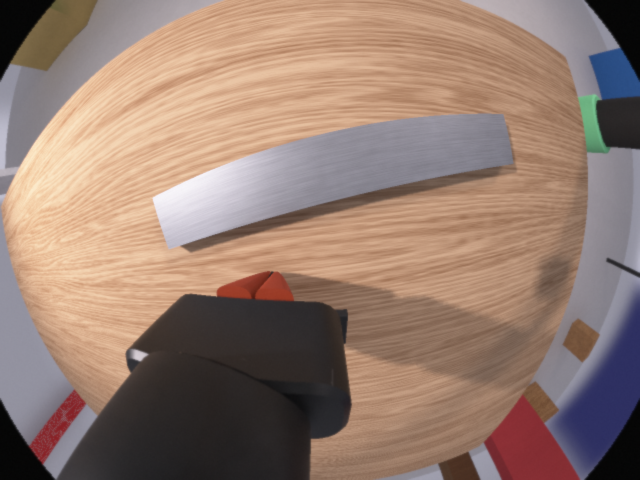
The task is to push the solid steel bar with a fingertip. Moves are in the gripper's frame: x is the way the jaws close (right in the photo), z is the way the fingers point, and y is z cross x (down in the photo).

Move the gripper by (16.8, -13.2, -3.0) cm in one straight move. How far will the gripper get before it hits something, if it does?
All the way
